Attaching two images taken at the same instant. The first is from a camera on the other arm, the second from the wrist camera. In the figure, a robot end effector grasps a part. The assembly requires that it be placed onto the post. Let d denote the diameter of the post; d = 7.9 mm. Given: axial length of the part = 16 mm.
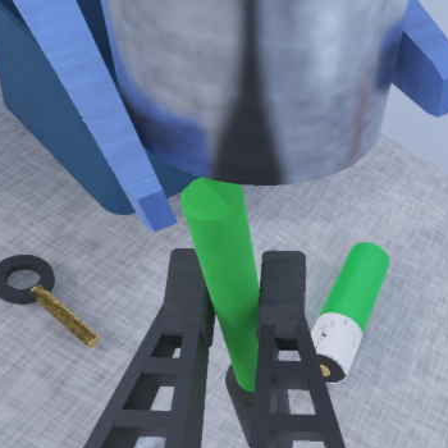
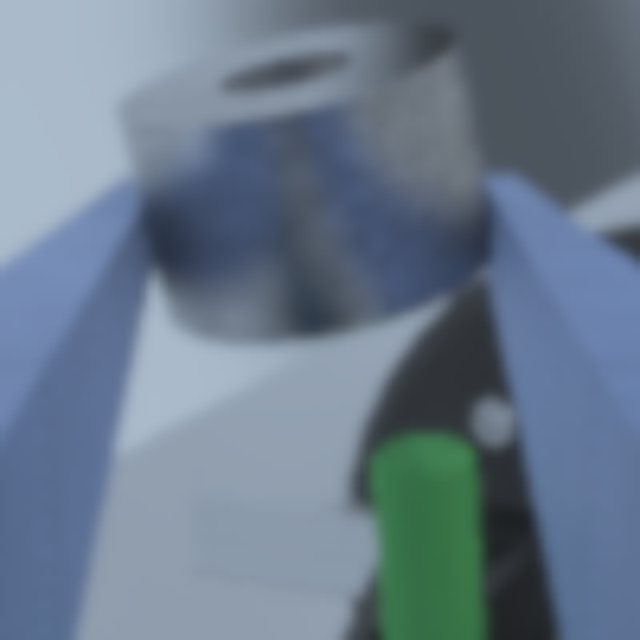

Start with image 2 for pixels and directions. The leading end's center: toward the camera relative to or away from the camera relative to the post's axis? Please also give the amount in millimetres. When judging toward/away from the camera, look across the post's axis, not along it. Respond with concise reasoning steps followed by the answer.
Image 2: leading end at (331, 277), post at (421, 449)
Image 1: leading end at (257, 108), post at (211, 193)
Let g be the gap along the axis, d the offset away from image 2's camera, and s the offset to the right in image 2
s ≈ -6.0 mm
In image 2 it looks 13.5 mm out along the axis: 0.93 g + 0.36 d + 0.01 s = 13.5
In image 1 it looks 7.3 mm out along the axis: 0.72 g - 0.69 d - 0.12 s = 7.3
Solving: g = 13.0 mm, d = 4.0 mm
Final answer: Away, 4.0 mm
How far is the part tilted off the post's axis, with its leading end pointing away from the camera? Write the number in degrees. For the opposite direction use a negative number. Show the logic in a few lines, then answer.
If it were straight, the part would be seen about 74° from end-on
It's seen about 71° from end-on
Its back end leans 74 - 71 = 3° toward the camera, so its leading end points away from the camera
Final answer: 3
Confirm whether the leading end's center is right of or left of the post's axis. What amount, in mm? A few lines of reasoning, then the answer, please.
Leading end at (331, 277), post at (421, 449)
Gap along the axis ≈ 12.9 mm
Pushed straight on, it lands at (343, 436)
Its miss has a component of 77.2 px left
Scale that way ≈ 12.97 px/mm
Offset = 77.2 / 12.97 = 6.0 mm
Final answer: Left, 6.0 mm
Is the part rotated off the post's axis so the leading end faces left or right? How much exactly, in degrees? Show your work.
Leading end at (331, 277)
10 mm back along its center line: (303, 153)
If it were straight, that would be at (322, 149)
The difference has a component of 18.1 px left
At about 13.37 px/mm, that's 18.1 / 13.37 = 1.4 mm
Its back end leans asin(1.4 / 10) = 8° that way, so its leading end points right
Final answer: Right, 8°
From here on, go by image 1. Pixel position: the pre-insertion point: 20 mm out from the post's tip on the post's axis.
(173, 35)
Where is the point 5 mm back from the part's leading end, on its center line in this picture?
(257, 59)
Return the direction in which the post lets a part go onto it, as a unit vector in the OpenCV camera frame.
[-0.01, 0.53, 0.85]
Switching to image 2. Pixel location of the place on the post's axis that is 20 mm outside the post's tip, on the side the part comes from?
(405, 194)
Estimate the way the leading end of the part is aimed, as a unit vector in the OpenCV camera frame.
[0.21, 0.94, 0.28]
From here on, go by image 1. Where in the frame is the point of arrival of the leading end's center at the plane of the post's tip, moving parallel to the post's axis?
(267, 198)
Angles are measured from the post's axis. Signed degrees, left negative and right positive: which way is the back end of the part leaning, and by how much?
+7°
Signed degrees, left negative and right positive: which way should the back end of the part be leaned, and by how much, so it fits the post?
-7°
